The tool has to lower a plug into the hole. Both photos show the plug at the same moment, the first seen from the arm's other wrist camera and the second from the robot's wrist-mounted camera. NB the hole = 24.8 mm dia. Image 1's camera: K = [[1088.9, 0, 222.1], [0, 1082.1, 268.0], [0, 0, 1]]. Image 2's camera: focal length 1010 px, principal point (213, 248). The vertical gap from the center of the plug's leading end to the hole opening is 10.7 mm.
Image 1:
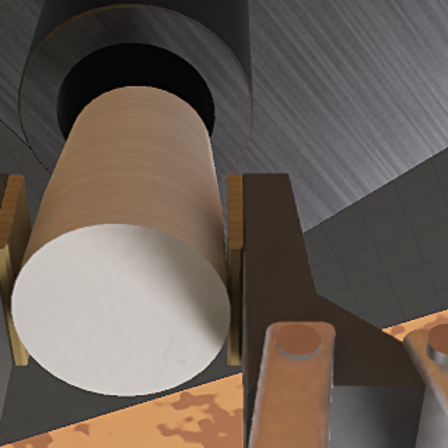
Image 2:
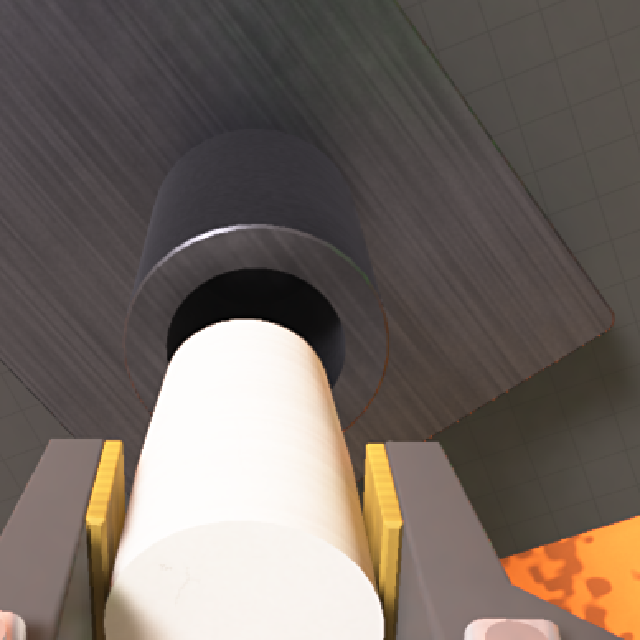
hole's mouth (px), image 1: (135, 114)
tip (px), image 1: (140, 149)
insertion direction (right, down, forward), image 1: [0.00, -0.62, 0.79]
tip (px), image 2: (245, 390)
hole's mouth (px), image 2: (255, 349)
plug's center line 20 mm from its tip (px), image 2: (244, 490)
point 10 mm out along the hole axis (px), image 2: (256, 386)
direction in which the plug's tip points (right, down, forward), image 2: [0.04, -0.42, 0.90]
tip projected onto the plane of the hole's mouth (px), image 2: (246, 351)
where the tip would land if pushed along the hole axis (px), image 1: (144, 113)

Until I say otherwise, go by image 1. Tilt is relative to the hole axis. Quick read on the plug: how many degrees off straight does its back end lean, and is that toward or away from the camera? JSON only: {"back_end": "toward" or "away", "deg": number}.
{"back_end": "toward", "deg": 3}

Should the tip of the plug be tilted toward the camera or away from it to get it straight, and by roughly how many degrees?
Toward the camera, 3°

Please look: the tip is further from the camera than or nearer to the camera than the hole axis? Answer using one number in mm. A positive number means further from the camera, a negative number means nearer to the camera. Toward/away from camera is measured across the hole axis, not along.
-0.4

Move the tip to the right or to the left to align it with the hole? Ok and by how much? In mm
1.3 mm left

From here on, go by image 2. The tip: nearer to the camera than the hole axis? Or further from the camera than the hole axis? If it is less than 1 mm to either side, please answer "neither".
neither
